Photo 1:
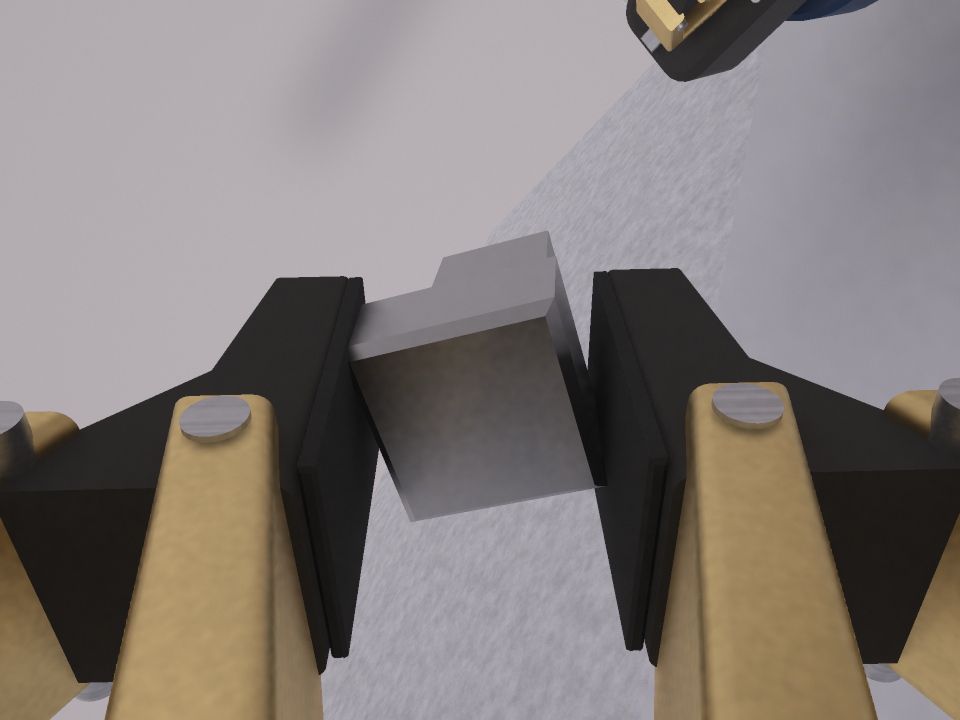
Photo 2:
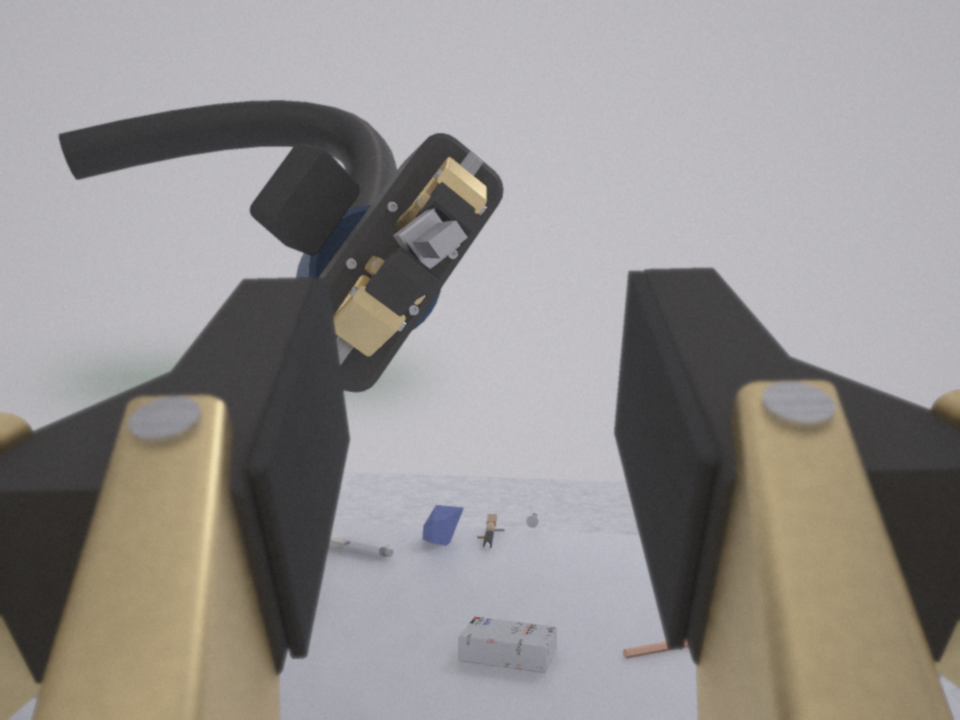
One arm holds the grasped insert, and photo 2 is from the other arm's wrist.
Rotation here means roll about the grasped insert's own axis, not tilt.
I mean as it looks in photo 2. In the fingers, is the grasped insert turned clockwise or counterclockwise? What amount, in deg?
clockwise, 16°
